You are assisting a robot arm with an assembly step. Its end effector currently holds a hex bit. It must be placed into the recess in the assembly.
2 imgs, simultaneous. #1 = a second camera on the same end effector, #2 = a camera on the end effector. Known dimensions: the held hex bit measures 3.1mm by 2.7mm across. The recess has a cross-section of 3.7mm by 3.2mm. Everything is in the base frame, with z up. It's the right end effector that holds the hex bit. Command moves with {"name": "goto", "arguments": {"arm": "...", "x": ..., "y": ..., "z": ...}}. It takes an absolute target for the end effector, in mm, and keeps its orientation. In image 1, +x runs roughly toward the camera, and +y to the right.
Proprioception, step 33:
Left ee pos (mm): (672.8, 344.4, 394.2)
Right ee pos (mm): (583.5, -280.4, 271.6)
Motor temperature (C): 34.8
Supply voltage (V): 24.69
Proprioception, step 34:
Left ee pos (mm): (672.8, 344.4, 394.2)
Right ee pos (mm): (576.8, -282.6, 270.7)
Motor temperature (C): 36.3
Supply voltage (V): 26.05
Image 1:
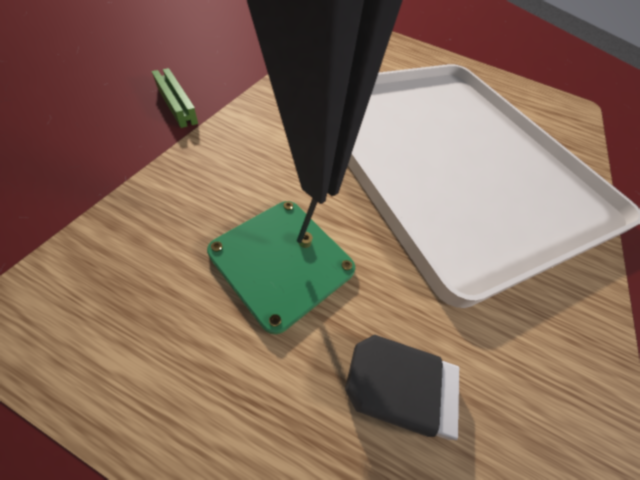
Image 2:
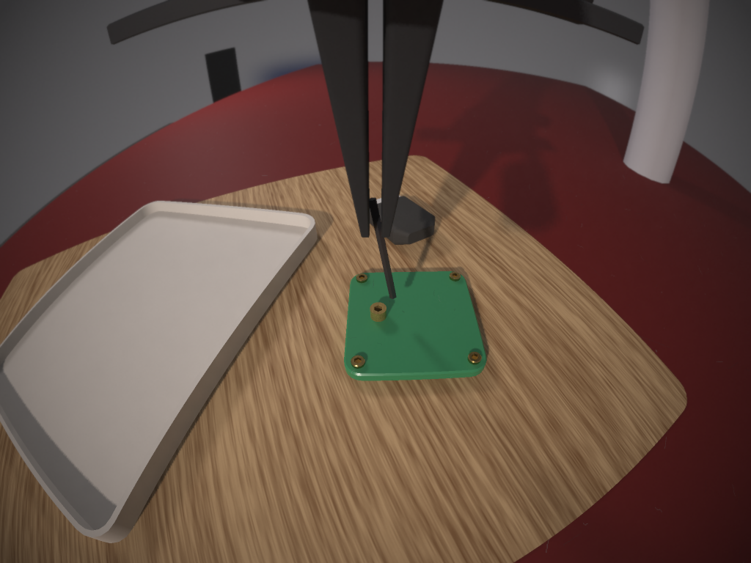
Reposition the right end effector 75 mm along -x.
{"name": "goto", "arguments": {"arm": "right", "x": 501.8, "y": -282.6, "z": 270.7}}
